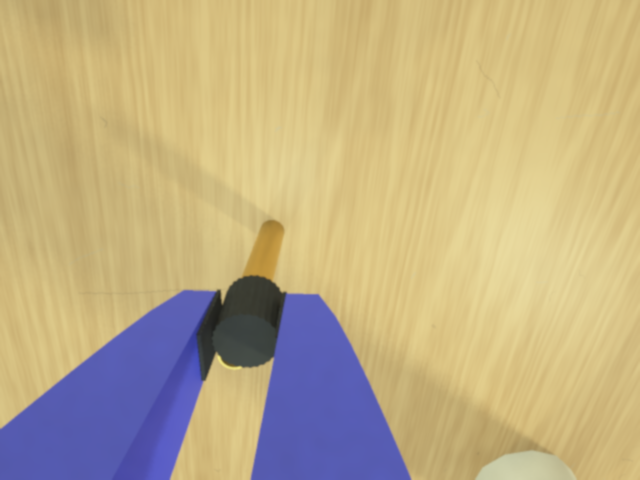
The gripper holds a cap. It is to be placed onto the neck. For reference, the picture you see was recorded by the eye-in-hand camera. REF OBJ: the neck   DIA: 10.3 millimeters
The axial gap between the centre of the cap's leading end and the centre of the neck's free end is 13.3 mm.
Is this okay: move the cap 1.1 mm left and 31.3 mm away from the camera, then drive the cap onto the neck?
Not yet. Tilt the cap's tail end 3° left, pivoting on its leading end. Then make that move, and slide it straight on.
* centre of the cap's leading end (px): [254, 300]
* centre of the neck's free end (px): [233, 357]
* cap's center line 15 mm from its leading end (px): [247, 337]
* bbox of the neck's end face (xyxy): [217, 343, 249, 369]
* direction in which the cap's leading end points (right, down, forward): [-0.02, -0.43, 0.90]
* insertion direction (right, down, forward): [0.01, -0.40, 0.92]
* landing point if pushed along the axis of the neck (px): [262, 275]
